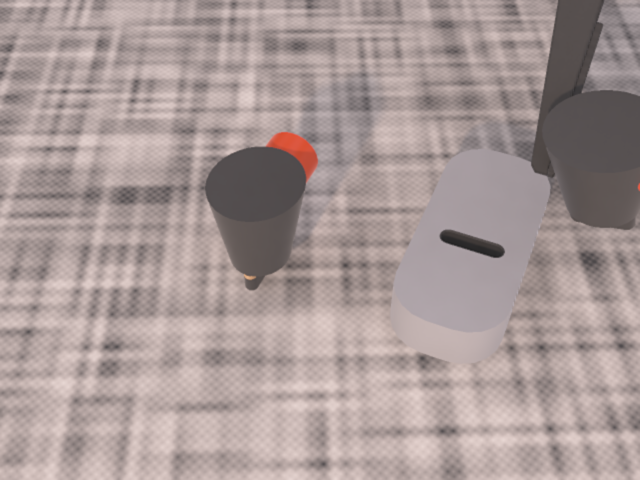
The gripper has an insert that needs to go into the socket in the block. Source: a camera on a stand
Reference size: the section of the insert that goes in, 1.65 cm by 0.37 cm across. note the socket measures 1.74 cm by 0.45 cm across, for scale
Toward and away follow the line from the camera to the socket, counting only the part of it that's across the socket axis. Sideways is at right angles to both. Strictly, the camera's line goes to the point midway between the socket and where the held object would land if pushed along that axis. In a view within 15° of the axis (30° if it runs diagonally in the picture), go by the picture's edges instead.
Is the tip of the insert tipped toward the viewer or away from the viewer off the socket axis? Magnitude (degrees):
away, 10.7°

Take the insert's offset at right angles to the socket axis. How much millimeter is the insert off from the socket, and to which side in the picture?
30.9 mm to the right

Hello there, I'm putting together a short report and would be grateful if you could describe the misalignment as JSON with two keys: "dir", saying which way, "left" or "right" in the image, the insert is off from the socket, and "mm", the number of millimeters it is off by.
{"dir": "right", "mm": 30.9}

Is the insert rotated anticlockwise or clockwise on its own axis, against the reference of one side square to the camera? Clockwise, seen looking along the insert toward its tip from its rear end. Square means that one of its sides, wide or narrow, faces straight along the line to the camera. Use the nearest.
clockwise

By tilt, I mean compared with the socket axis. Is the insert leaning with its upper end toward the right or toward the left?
Its upper end is leaning toward the left.

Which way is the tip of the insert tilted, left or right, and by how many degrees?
Right, 11.8 degrees

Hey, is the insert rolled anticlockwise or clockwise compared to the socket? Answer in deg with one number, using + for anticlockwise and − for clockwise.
-0.5

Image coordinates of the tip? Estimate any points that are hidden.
(602, 220)

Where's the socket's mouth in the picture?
(471, 243)

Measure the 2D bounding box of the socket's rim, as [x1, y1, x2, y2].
[441, 230, 503, 256]

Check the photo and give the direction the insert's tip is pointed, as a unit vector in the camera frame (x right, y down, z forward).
[0.24, 0.57, 0.79]

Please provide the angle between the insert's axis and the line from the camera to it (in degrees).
36.0°

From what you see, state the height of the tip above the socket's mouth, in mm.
12.1 mm

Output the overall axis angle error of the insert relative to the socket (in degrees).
15.8°
